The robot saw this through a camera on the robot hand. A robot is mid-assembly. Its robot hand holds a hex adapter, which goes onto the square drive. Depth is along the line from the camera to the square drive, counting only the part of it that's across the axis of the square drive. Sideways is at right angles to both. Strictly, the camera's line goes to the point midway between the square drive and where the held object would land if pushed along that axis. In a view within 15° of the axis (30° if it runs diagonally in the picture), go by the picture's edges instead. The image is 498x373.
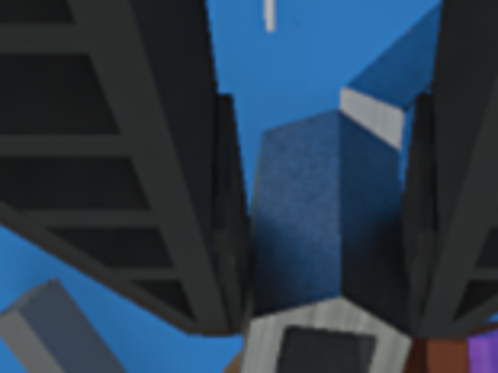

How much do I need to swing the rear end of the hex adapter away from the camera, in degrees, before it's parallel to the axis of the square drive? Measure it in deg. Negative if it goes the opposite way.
18
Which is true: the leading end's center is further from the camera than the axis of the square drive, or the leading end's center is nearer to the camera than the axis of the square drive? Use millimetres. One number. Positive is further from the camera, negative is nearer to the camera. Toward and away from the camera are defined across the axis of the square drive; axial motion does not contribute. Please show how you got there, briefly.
Leading end at [324, 169], square drive at [369, 128]
Gap along the axis ≈ 15.4 mm
Pushed straight on, it lands at [386, 110]
Its miss has a component of 24.8 px nearer to the camera
Scale that way ≈ 5.55 px/mm
Offset = 24.8 / 5.55 = 4.5 mm
=> -4.5
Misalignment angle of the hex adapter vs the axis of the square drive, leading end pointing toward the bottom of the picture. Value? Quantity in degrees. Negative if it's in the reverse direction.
-27
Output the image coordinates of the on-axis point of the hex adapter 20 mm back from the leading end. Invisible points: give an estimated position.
[324, 281]
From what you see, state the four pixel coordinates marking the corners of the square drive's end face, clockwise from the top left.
[341, 86], [404, 111], [396, 169], [336, 143]
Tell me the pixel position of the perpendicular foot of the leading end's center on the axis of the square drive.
[307, 187]
